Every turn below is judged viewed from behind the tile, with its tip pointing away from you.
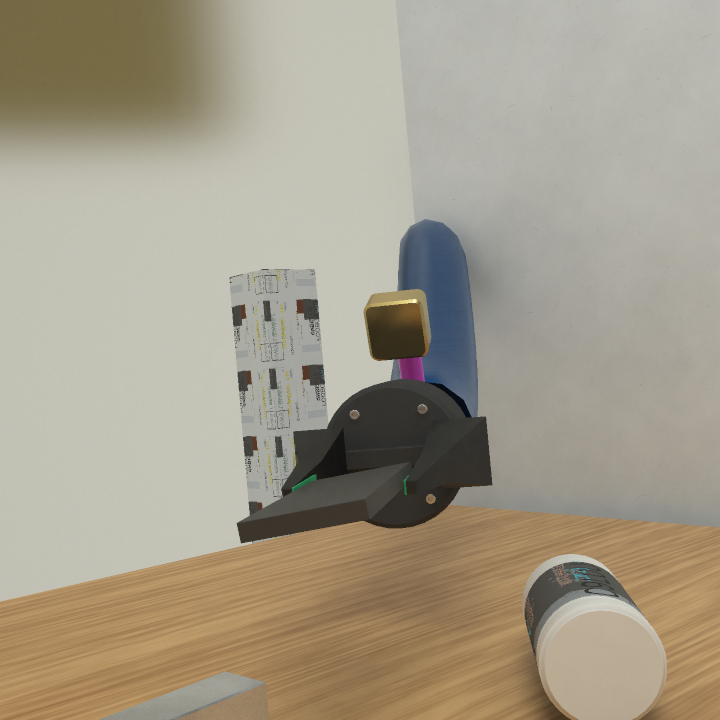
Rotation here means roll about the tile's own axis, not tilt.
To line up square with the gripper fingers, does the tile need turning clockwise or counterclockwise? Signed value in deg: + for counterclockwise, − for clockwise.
7
